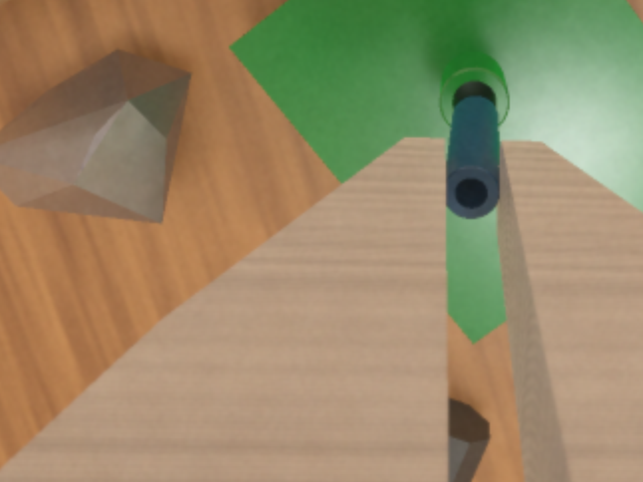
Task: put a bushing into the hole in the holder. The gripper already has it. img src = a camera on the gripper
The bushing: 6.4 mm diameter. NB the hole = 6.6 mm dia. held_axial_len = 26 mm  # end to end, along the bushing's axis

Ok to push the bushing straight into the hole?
No. Tilt the bushing's rear end 6° toward the top of the picture, pivoting on its leading end. Then guide it straight in.

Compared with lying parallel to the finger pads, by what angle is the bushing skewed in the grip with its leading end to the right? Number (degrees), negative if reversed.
+3

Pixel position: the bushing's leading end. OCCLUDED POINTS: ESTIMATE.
[475, 118]

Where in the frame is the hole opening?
[474, 102]

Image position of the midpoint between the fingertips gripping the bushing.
[471, 181]

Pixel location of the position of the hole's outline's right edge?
[497, 102]

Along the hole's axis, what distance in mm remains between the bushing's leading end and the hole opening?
Unclear when looking along the axis: about 7 to 23 mm. A side view would help.

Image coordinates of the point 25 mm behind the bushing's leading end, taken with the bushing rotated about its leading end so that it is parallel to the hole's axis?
[478, 166]

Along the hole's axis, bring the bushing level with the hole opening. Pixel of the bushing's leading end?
[474, 101]

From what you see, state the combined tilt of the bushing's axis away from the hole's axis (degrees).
7°
